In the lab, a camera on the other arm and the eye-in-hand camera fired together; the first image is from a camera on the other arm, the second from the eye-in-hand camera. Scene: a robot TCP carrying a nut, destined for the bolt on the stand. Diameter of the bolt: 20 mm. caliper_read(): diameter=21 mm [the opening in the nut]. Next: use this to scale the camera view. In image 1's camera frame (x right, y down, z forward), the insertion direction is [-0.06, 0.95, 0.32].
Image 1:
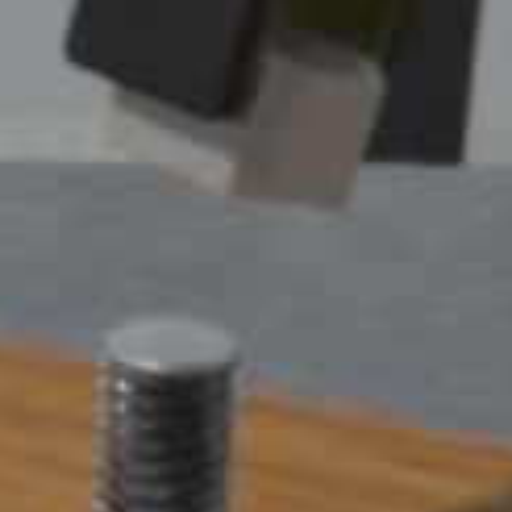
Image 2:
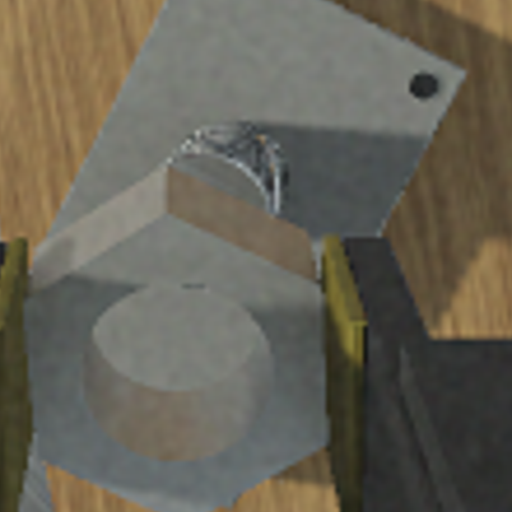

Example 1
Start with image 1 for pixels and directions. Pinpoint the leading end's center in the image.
(220, 159)
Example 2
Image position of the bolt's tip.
(170, 341)
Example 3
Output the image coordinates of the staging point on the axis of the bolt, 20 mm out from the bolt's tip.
(178, 201)
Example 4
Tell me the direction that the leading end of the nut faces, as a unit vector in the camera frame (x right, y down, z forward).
[-0.27, 0.91, 0.31]
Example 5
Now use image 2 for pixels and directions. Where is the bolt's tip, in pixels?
(204, 221)
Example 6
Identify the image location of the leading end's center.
(176, 311)
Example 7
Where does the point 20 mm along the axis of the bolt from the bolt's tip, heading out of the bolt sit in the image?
(188, 247)
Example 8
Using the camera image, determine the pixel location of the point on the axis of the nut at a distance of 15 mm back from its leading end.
(176, 366)
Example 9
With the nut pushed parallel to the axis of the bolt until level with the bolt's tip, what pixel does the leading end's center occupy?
(198, 268)
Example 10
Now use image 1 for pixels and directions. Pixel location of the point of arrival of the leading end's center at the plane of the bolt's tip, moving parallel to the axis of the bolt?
(207, 353)
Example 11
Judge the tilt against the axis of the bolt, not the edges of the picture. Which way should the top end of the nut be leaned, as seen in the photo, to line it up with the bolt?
Left
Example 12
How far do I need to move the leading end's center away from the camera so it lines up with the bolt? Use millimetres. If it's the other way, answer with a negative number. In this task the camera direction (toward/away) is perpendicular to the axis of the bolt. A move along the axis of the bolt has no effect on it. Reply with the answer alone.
4.0
